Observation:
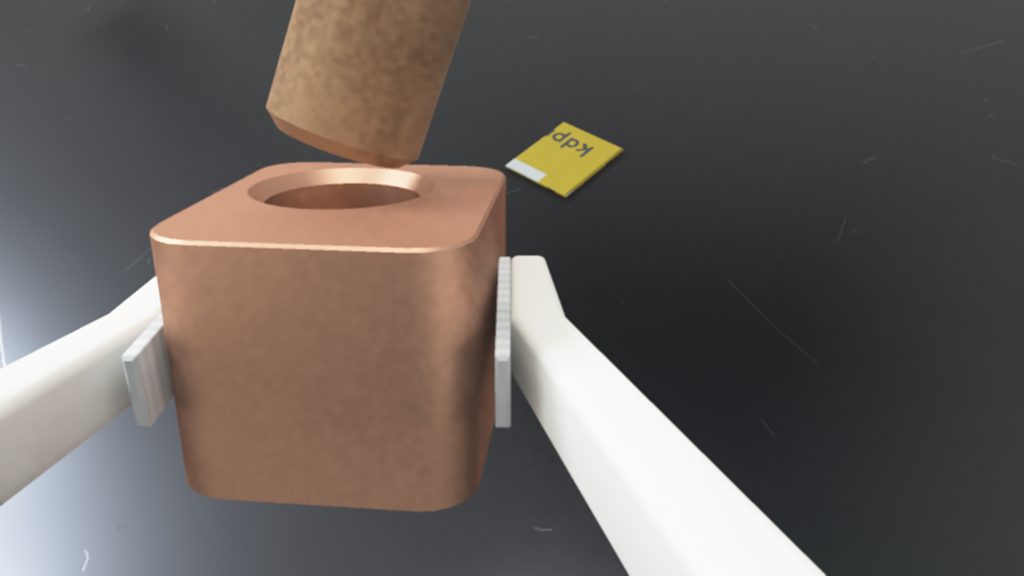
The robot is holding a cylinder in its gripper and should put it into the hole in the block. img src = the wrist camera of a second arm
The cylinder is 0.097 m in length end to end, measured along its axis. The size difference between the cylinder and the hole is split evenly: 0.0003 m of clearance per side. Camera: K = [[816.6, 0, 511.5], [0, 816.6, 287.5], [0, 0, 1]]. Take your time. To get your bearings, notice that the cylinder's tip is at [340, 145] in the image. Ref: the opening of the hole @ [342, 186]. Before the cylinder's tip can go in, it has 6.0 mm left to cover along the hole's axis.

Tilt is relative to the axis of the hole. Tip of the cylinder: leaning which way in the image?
Left
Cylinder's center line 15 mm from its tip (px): [371, 43]
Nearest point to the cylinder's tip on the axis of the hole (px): [340, 145]
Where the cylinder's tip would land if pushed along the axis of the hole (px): [342, 186]
